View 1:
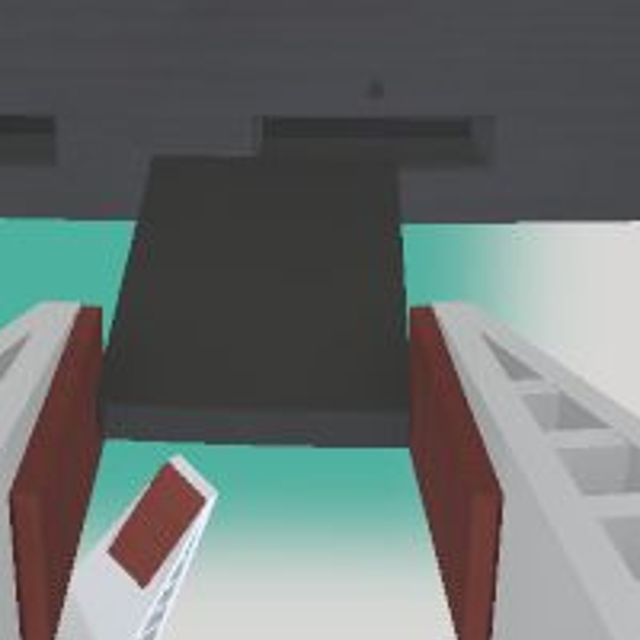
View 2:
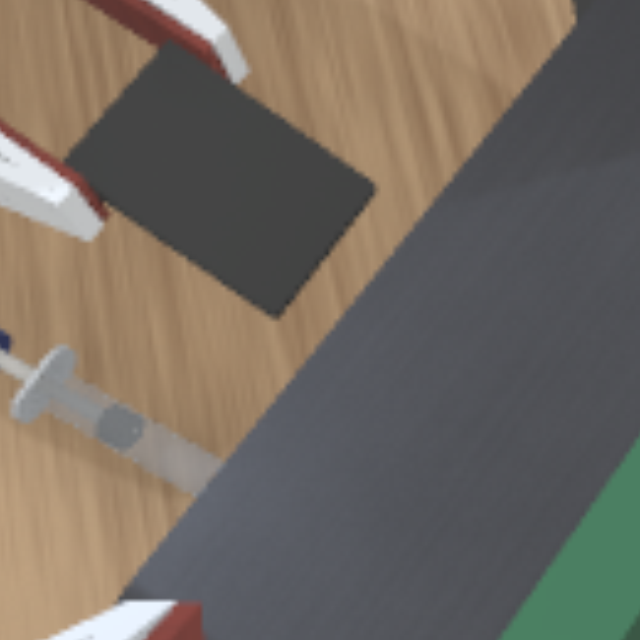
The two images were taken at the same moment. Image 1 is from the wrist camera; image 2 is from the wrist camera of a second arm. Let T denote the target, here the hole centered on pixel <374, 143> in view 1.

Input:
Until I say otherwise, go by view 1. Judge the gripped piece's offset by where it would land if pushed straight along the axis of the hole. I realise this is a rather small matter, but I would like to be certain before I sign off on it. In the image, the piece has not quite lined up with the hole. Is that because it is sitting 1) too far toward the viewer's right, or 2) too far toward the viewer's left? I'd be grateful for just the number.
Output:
2
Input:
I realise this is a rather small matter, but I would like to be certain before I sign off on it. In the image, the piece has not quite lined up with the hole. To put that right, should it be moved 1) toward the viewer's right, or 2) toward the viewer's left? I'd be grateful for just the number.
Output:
1
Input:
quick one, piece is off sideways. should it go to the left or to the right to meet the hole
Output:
to the right
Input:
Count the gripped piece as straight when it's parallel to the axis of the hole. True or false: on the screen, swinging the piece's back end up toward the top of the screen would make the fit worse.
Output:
False
